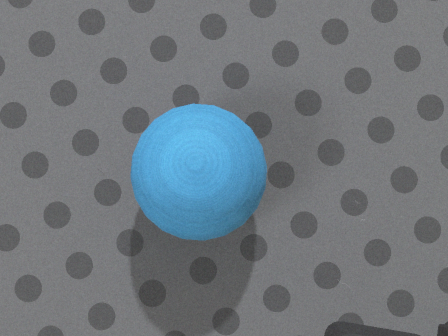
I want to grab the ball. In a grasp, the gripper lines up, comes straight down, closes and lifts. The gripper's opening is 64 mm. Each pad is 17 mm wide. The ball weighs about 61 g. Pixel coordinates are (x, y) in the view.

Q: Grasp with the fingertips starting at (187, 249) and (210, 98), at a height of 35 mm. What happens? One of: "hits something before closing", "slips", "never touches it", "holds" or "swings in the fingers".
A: holds
